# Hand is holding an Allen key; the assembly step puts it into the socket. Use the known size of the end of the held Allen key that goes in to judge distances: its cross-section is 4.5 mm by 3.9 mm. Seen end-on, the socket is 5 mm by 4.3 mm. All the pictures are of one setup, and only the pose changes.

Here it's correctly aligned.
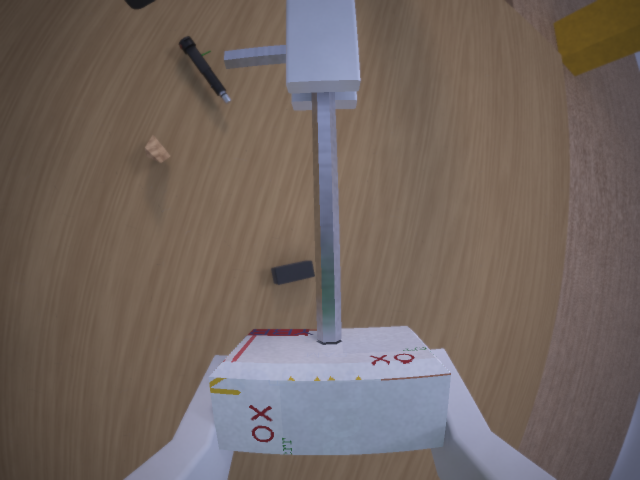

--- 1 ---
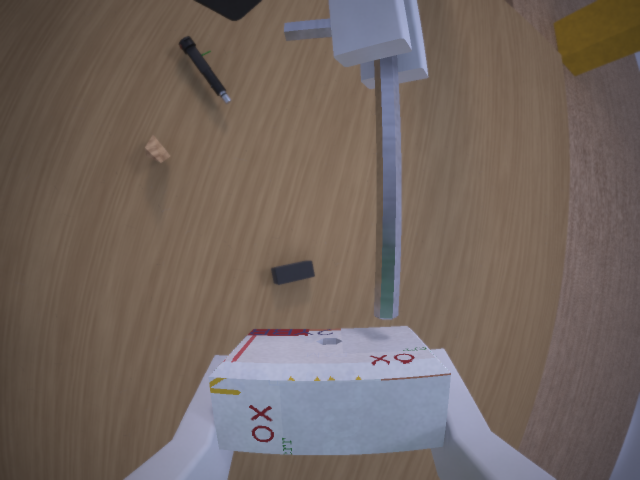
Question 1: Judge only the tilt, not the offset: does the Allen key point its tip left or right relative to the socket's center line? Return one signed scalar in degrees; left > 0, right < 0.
2

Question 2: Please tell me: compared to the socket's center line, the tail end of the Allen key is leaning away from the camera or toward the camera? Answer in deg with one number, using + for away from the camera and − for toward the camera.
-3

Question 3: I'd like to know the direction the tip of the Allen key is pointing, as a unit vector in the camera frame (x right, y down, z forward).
[-0.01, 1.00, 0.05]

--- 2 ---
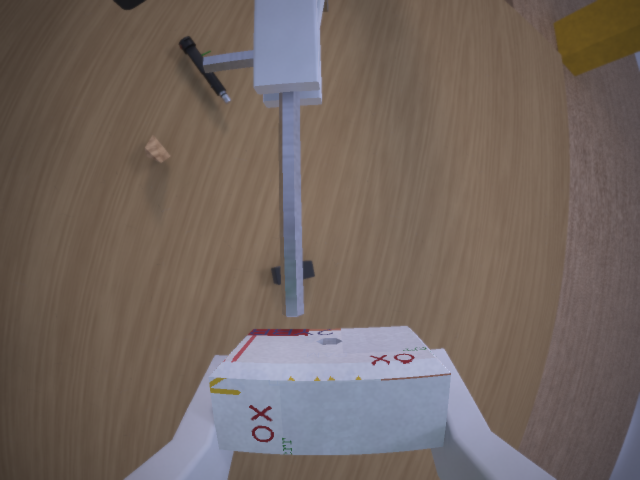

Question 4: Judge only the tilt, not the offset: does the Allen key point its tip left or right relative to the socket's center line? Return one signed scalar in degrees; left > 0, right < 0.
0

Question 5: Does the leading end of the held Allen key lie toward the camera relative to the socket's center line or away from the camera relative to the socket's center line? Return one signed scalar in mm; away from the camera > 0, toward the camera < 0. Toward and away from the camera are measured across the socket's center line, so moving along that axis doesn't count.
6.9

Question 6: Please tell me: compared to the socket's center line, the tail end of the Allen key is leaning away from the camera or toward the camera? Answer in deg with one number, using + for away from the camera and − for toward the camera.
0

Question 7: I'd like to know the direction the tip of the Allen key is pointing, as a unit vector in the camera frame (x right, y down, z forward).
[0.02, 1.00, -0.01]

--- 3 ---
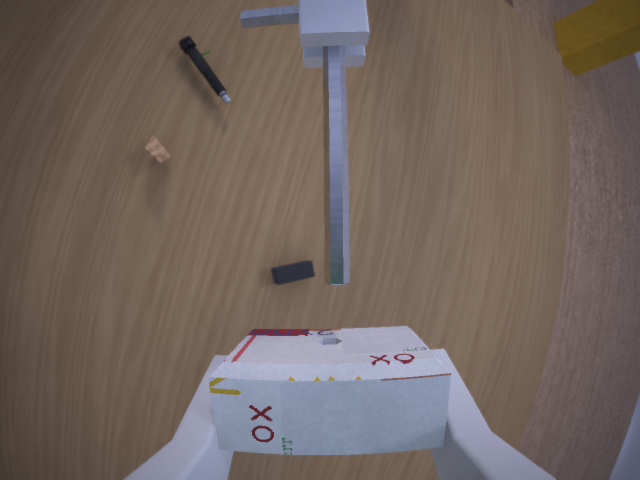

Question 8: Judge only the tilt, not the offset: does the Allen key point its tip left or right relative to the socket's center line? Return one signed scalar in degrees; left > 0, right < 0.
1

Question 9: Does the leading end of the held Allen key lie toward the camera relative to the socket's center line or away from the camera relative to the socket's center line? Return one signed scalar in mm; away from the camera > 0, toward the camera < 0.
0.1

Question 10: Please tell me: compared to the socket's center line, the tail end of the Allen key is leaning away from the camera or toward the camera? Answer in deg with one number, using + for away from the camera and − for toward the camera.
0

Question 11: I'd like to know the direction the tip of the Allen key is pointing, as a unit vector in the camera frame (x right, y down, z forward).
[0.01, 1.00, -0.01]

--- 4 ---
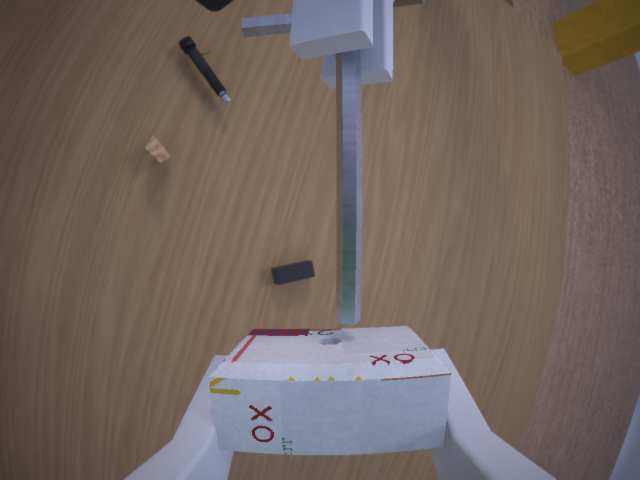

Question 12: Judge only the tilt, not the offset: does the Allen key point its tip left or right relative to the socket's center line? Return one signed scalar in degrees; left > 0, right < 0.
2

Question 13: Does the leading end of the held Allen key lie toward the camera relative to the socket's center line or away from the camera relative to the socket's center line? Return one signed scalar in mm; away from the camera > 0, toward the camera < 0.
0.2

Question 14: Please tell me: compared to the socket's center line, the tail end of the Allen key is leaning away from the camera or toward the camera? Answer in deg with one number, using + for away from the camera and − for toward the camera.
-7

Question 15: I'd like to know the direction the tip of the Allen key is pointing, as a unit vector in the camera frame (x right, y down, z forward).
[0.00, 0.99, 0.11]

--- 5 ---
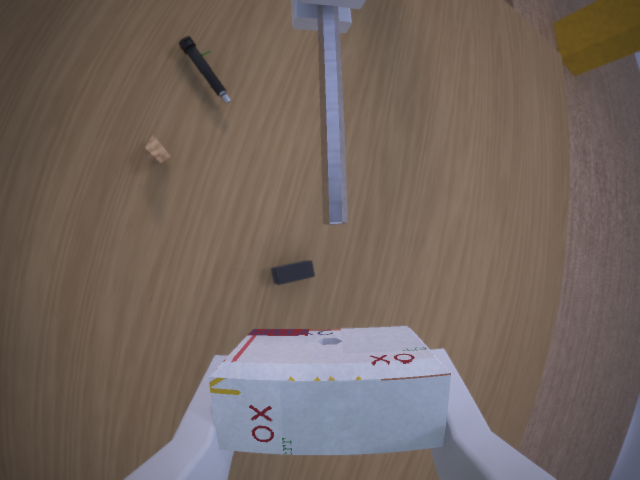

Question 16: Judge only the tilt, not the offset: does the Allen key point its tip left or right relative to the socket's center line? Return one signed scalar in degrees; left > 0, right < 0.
0

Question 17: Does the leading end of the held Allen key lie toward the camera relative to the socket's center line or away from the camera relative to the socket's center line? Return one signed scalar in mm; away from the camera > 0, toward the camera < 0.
-0.1

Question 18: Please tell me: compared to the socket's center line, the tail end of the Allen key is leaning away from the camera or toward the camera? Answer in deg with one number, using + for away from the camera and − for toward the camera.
0

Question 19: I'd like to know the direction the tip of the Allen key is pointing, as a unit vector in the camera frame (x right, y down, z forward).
[0.02, 1.00, -0.01]

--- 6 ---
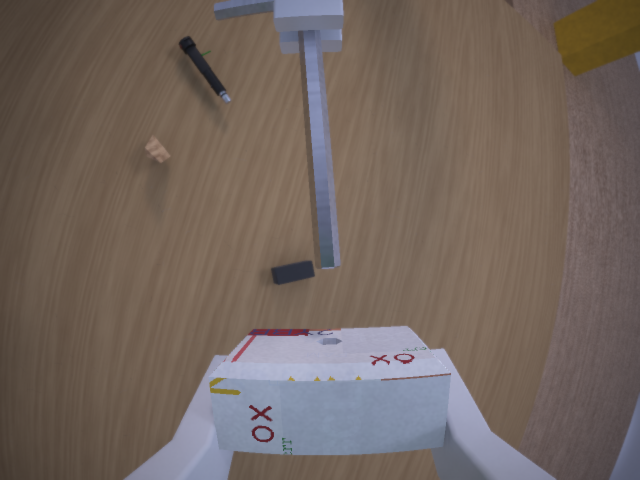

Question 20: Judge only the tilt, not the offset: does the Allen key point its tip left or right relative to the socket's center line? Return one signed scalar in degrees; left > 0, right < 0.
-3

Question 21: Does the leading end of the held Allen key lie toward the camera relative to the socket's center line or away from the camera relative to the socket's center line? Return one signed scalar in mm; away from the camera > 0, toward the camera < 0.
-1.4

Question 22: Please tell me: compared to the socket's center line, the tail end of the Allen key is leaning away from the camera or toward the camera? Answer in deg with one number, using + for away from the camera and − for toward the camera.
0

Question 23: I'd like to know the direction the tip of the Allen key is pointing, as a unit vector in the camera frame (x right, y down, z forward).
[0.08, 1.00, 0.00]

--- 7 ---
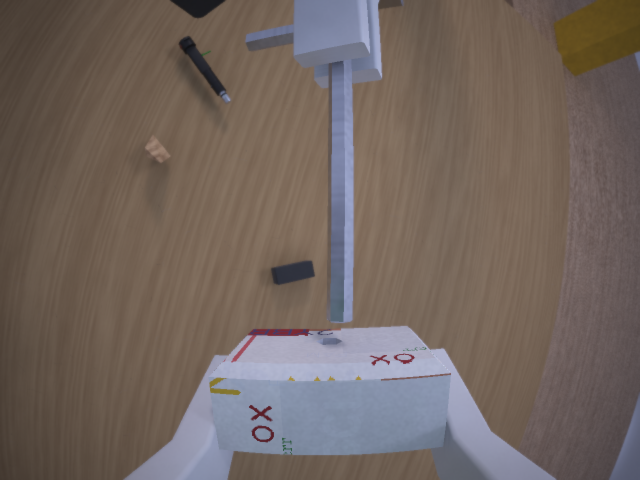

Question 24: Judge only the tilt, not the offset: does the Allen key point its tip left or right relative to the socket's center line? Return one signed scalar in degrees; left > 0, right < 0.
2

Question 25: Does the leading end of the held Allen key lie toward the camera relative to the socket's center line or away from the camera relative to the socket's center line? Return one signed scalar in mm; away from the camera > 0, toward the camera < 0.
-4.5

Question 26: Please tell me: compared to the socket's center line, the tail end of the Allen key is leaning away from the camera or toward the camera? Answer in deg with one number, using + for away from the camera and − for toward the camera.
2

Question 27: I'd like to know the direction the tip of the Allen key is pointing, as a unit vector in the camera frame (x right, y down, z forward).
[-0.01, 1.00, -0.04]
